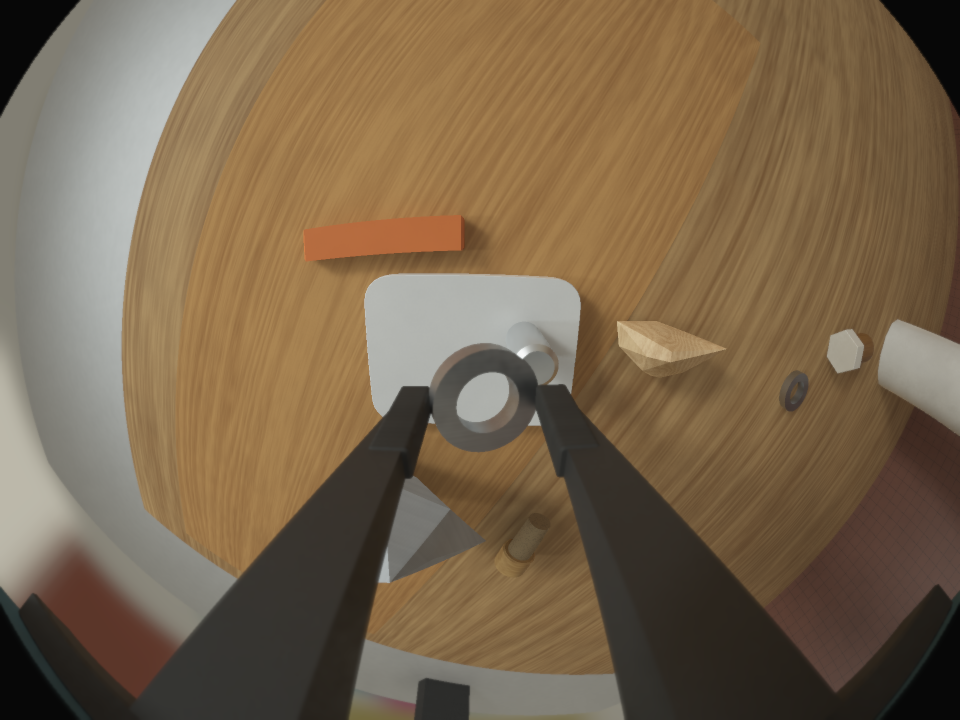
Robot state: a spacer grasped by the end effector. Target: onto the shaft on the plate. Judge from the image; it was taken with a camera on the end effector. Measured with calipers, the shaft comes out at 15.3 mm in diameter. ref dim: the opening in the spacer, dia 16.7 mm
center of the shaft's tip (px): (536, 368)
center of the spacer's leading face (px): (480, 394)
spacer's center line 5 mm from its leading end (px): (486, 401)
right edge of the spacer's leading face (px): (527, 376)
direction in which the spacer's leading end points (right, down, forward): [-0.32, -0.28, 0.90]
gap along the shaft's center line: 18 mm
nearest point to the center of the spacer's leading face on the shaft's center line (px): (546, 391)
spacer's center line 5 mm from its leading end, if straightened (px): (480, 402)
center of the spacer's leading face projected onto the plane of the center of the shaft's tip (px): (480, 371)
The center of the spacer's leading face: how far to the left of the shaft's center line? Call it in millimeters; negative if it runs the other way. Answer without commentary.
18
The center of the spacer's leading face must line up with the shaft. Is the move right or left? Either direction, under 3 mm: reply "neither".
right
